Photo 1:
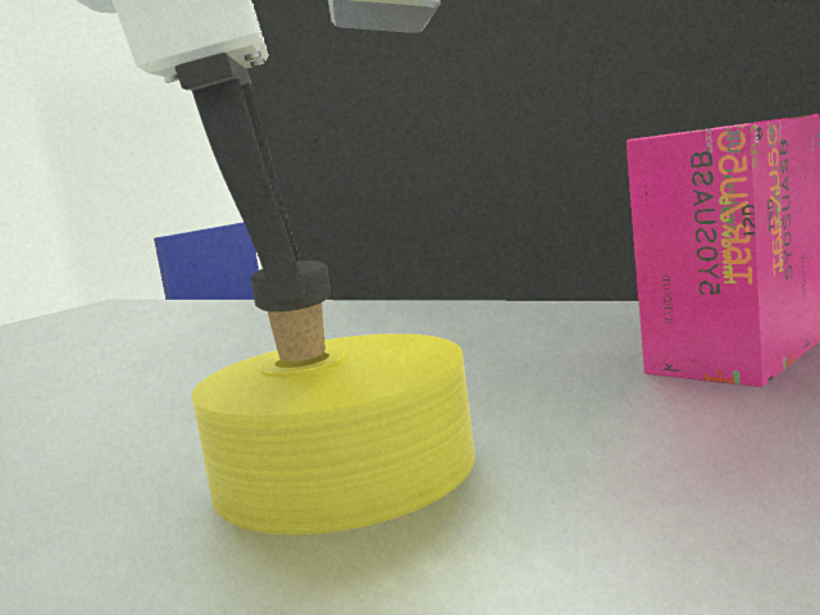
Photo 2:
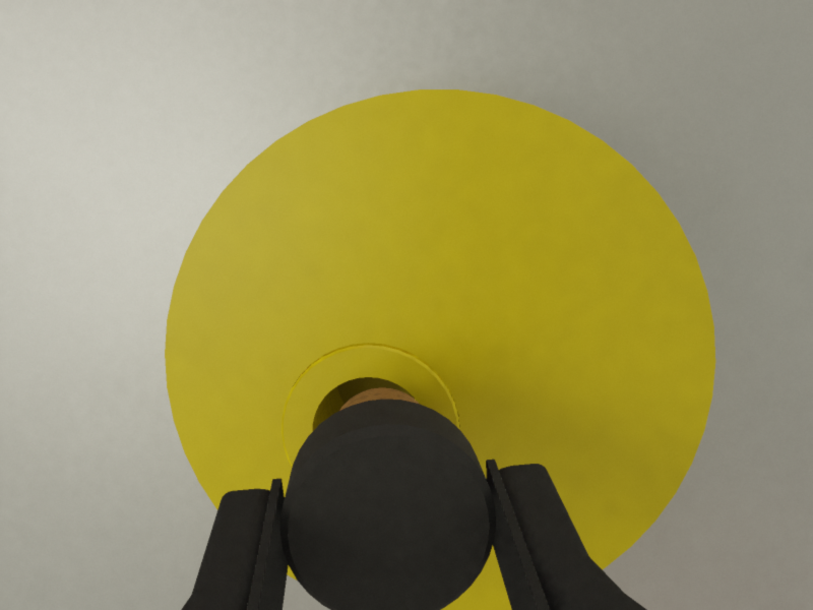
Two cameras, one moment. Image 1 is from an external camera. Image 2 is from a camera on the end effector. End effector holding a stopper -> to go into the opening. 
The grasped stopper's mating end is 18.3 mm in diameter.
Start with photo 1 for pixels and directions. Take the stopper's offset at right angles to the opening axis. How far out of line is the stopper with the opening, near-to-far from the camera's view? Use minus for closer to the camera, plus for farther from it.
-2.3 mm
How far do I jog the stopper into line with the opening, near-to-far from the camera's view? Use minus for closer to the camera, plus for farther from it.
+2.3 mm
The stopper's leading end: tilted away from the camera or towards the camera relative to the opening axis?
Away
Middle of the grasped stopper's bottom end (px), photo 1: (302, 352)
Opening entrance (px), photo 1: (302, 359)
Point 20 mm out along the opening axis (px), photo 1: (292, 303)
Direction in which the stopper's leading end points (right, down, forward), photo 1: [0.12, 0.95, 0.28]
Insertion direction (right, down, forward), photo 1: [0.13, 0.98, 0.18]
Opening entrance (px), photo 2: (369, 432)
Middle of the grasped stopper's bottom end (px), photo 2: (381, 435)
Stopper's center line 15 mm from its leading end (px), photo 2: (385, 476)
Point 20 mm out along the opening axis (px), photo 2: (356, 488)
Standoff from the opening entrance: 3.0 mm
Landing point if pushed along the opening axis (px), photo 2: (383, 429)
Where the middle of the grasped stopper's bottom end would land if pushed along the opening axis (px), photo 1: (303, 360)
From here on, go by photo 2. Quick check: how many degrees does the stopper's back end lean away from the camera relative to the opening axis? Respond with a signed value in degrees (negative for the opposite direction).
-2
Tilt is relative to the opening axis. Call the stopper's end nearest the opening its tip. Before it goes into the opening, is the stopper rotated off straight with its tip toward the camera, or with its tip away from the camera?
It's rotated with its tip away from the camera.
